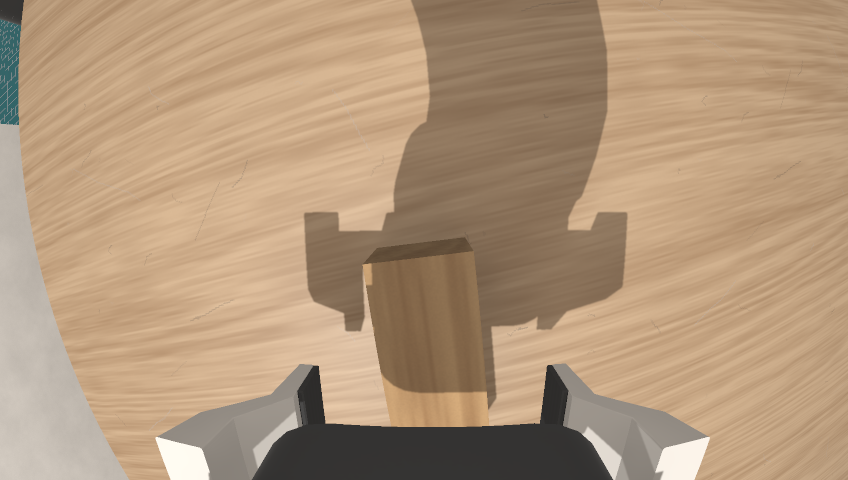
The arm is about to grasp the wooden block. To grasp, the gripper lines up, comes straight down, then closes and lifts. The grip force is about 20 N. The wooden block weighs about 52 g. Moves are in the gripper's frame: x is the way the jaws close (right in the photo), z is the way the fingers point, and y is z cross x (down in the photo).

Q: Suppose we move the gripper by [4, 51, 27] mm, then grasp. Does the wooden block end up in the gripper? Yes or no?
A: No

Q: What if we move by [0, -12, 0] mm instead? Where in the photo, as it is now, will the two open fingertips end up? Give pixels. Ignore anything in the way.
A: [318, 363] and [546, 363]
